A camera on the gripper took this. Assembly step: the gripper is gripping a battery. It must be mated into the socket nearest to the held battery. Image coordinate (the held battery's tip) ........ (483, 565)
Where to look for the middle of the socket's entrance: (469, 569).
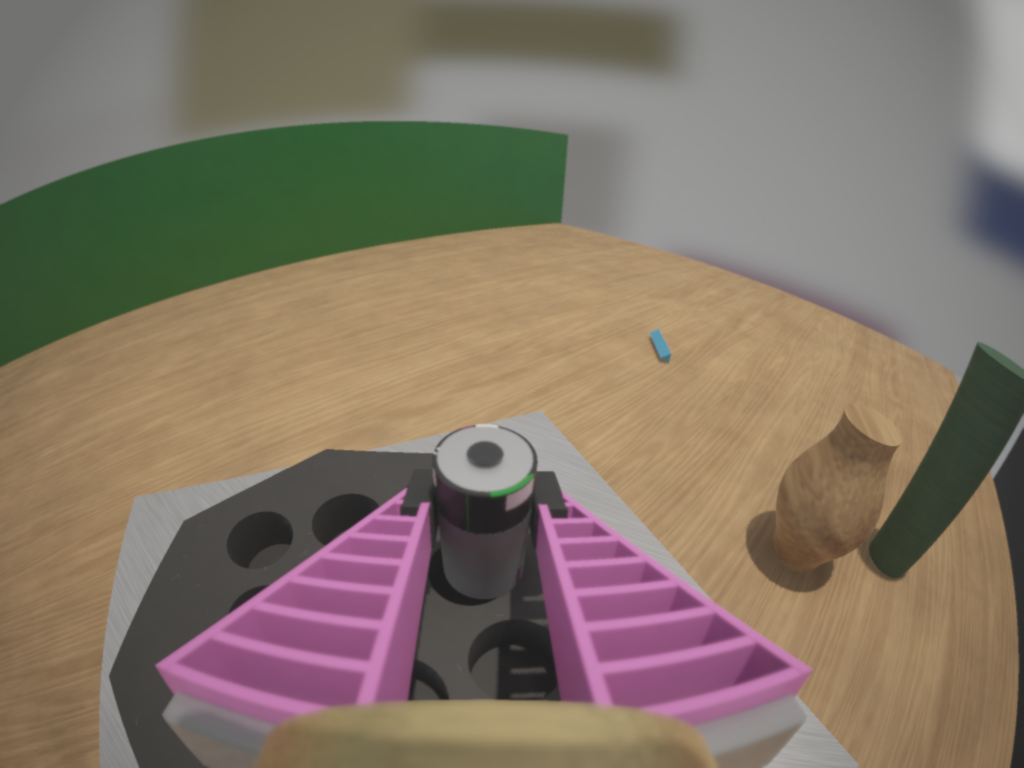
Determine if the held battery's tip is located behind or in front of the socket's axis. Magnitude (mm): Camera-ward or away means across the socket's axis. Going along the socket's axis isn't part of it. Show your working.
Bottom at (483, 565), socket at (469, 569)
Gap along the axis ≈ 0.5 mm
Pushed straight in, it lands at (483, 566)
Its miss has a component of 3.2 px away from the viewer
Scale that way ≈ 2.46 px/mm
Offset = 3.2 / 2.46 = 1.3 mm
=> 1.3 mm behind
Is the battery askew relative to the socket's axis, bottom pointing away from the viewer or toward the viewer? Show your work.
Bottom at (483, 565)
50 mm back along its center line: (485, 456)
If it were straight, that would be at (484, 452)
The difference has a component of 3.9 px toward the viewer
At about 2.65 px/mm, that's 3.9 / 2.65 = 1.5 mm
Its top leans asin(1.5 / 50) = 2° that way, so its bottom points away from the viewer
=> away
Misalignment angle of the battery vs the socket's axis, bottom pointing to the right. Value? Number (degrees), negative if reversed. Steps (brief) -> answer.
Bottom at (483, 565)
50 mm back along its center line: (485, 456)
If it were straight, that would be at (484, 452)
The difference has a component of 0.8 px to the right
At about 4.06 px/mm, that's 0.8 / 4.06 = 0.2 mm
Its top leans asin(0.2 / 50) = 0° that way
=> 0
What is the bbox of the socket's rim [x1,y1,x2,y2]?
[427, 537, 512, 605]
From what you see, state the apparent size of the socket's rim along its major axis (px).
84
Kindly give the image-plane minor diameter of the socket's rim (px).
68
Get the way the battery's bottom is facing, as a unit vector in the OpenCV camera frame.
[-0.06, 0.84, 0.54]
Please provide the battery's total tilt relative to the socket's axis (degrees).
2
